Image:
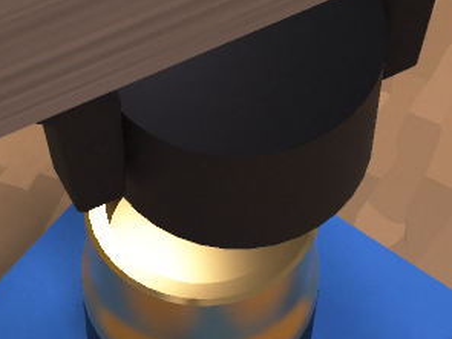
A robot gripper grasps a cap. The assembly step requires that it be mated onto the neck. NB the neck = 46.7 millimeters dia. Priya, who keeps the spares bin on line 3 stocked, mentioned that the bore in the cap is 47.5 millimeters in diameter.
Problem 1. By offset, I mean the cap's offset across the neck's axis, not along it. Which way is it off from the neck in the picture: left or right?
Right

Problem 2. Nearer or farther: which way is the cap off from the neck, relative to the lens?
Farther

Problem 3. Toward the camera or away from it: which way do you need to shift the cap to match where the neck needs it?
Toward

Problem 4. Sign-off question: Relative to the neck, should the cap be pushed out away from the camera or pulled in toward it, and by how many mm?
In toward the camera, 2.5 mm
